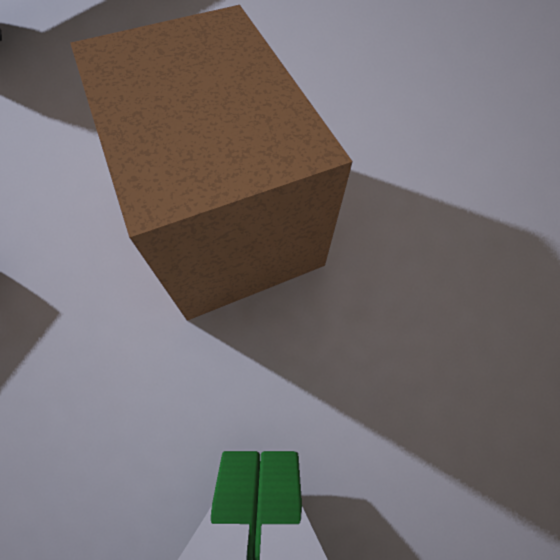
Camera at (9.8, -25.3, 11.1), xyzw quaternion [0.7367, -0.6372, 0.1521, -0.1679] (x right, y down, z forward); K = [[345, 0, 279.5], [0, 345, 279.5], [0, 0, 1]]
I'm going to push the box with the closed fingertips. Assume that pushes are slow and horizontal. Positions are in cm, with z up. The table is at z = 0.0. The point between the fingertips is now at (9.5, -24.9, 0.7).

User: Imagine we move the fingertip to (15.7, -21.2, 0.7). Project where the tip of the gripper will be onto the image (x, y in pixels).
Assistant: (187, 247)

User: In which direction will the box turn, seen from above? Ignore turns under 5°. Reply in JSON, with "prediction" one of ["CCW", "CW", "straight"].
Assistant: {"prediction": "CW"}
